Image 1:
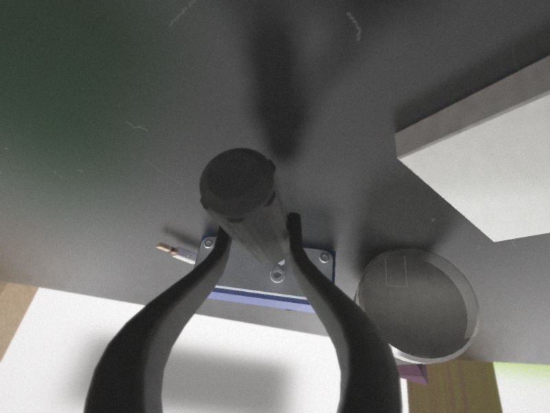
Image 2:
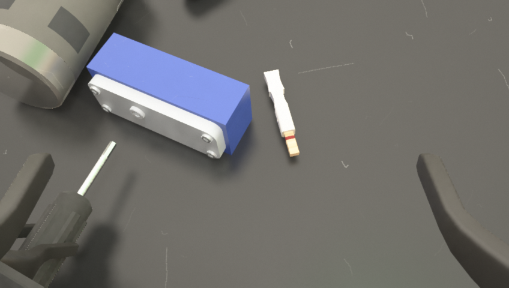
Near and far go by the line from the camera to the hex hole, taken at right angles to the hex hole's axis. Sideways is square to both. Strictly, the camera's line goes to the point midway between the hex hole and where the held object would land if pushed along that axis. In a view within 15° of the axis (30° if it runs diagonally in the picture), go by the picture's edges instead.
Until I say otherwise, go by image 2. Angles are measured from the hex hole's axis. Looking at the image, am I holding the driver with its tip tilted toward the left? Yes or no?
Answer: Yes
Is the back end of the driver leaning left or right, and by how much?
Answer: Right, 2°
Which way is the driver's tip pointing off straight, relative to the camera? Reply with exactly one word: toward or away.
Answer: away
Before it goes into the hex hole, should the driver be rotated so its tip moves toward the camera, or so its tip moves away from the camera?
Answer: It should be rotated so its tip moves toward the camera.
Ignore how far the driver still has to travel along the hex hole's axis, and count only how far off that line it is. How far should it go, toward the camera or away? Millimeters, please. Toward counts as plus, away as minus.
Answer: +2.8 mm
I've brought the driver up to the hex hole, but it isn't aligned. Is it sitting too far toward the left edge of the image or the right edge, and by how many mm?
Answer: The left edge, 1.0 mm
